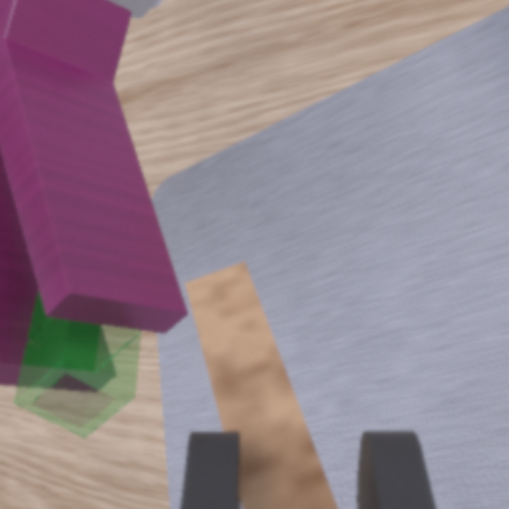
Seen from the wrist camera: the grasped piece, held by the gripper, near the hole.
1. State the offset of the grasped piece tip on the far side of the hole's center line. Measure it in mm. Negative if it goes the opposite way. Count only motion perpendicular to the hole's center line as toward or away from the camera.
-26.9
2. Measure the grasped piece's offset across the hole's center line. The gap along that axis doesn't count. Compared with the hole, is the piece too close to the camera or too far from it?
Too close
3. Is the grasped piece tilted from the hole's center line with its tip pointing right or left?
left
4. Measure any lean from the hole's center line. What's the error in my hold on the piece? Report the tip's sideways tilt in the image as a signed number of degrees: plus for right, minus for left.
-8°
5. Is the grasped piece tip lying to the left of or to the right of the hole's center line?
right
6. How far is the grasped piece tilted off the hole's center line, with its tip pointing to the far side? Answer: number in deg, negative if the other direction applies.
13
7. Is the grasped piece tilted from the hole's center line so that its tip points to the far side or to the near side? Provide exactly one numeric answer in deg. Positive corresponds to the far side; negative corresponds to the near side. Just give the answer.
13
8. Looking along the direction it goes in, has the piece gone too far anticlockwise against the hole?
No
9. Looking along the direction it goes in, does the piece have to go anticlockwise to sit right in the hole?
Yes
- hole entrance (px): (73, 402)
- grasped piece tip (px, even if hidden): (223, 294)
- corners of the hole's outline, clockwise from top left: (31, 404), (65, 373), (116, 400), (81, 429)
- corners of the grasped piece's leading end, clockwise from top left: (190, 282), (241, 264), (256, 306), (207, 324)
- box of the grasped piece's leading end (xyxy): [190, 264, 256, 324]
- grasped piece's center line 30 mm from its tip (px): (277, 464)
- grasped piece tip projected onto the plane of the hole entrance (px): (223, 271)
